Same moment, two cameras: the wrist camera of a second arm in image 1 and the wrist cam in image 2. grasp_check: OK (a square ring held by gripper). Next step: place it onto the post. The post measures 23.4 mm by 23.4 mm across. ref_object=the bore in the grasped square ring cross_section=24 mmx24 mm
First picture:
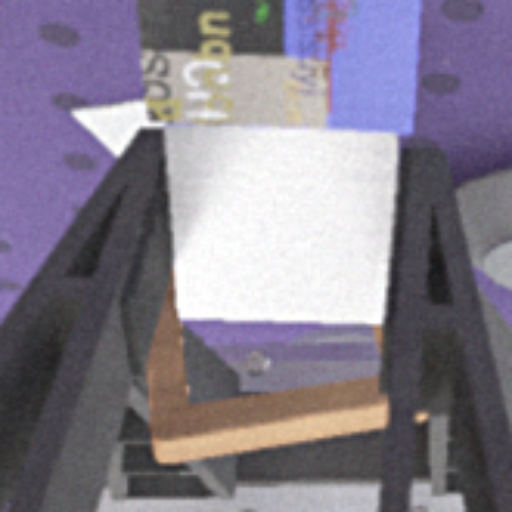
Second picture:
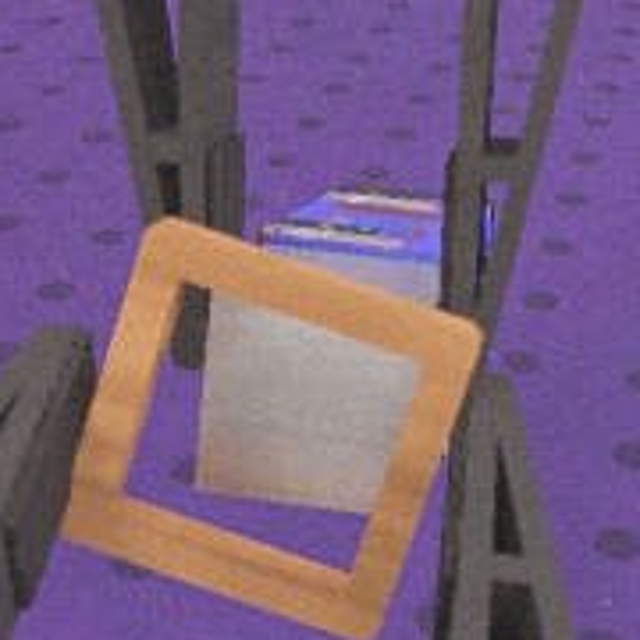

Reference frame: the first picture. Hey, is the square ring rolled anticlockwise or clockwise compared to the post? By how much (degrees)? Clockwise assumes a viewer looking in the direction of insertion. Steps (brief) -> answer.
Across its leading end, its midline runs from (144, 334) to (405, 295)
Matched to the post, that would run from (146, 311) to (407, 316)
So it's rolled about 13° clockwise
Final answer: 13 degrees clockwise
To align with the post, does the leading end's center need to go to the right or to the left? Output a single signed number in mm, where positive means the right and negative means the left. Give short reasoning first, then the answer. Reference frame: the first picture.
Leading end at (277, 314), post at (293, 250)
Gap along the axis ≈ 11.2 mm
Pushed straight on, it lands at (276, 248)
Its miss has a component of 16.3 px to the left
Scale that way ≈ 8.35 px/mm
Offset = 16.3 / 8.35 = 2.0 mm
Final answer: 2.0
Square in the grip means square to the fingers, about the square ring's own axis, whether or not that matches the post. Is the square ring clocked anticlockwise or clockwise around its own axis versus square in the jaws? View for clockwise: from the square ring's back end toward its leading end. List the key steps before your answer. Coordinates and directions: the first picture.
Across its leading end, its midline runs from (144, 334) to (405, 295)
Square in the fingers, that would run from (146, 312) to (407, 316)
So it's rolled about 13° clockwise
Final answer: clockwise
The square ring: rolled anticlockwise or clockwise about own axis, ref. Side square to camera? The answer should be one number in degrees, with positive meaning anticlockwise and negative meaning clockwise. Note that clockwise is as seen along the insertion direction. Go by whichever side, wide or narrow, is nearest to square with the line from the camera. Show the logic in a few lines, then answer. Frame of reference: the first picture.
Across its leading end, its midline runs from (144, 334) to (405, 295)
Square to the camera, that would run from (144, 324) to (406, 304)
So it's rolled about 5° clockwise
Final answer: -5
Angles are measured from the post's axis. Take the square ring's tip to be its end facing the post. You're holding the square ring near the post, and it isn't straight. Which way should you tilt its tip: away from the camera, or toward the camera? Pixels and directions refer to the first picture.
away
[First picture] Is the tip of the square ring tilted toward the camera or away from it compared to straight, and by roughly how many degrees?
Toward the camera, 2°
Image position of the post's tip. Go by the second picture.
(312, 398)
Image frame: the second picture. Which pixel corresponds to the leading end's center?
(271, 425)
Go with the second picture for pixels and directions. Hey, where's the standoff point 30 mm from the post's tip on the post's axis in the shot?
(250, 480)
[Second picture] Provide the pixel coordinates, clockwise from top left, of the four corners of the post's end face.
(212, 276), (434, 303), (410, 519), (194, 490)
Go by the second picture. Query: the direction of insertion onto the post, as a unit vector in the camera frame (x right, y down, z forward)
[0.08, -0.15, 0.99]
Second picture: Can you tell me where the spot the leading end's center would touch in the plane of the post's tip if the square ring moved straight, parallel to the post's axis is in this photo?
(293, 398)
